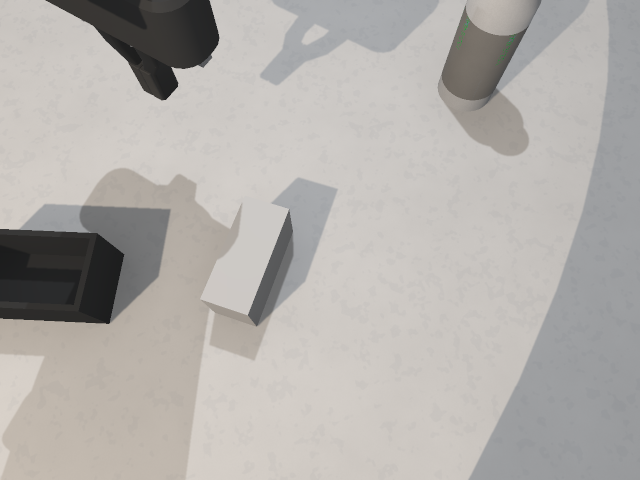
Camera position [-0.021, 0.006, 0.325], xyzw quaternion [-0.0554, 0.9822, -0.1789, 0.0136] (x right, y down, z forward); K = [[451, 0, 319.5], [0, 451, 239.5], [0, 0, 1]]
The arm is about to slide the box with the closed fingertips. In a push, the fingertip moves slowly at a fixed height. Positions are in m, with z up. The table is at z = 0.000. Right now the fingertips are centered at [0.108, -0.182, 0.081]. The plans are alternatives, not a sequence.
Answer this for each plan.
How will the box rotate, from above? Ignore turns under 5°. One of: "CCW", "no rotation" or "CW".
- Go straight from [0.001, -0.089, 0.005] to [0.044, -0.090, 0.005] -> CCW
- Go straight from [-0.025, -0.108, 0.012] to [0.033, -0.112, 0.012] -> CCW
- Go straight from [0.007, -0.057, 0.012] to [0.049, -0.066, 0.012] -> CW
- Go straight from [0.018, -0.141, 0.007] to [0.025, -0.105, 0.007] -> CW
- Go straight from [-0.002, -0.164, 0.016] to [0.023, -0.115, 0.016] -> no rotation
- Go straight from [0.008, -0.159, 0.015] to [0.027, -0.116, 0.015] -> no rotation
